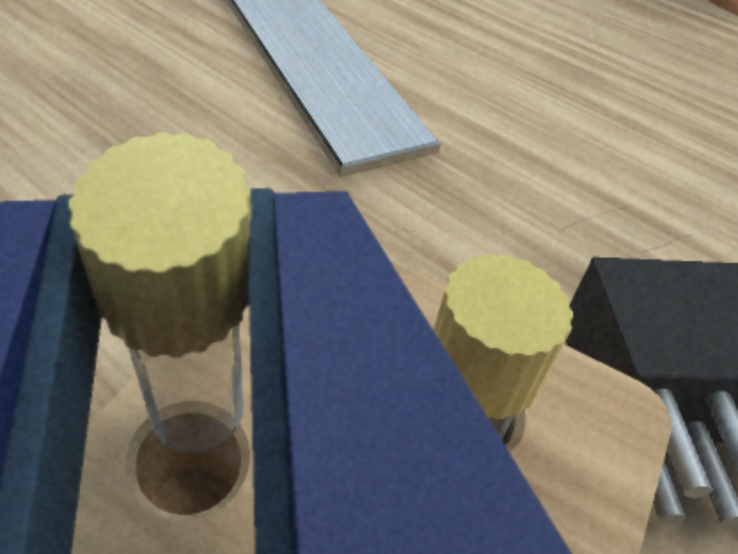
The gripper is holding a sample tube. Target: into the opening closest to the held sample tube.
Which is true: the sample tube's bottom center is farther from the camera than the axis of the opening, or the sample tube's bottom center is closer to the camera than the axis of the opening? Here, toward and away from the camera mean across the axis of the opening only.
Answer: farther
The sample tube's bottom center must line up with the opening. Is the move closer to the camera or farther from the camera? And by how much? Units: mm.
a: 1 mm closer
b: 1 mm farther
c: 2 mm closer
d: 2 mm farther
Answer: c
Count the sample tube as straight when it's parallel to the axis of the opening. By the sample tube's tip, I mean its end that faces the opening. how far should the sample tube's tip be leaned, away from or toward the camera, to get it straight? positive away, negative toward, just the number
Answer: -6°
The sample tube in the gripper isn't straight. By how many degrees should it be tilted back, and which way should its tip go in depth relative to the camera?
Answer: 6°, tip toward the camera
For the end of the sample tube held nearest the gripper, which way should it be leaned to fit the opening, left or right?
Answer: right
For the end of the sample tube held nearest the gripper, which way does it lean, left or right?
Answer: left
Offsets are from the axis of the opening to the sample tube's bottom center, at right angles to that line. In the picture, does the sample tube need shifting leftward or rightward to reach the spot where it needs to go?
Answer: It needs shifting leftward.
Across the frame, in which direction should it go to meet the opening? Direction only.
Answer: left
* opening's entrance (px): (188, 456)
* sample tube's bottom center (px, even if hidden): (197, 408)
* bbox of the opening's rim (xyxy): [134, 408, 241, 510]
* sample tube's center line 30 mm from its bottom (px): (169, 249)
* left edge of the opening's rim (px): (134, 464)
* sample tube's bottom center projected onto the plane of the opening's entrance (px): (199, 440)
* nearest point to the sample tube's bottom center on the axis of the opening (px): (185, 425)
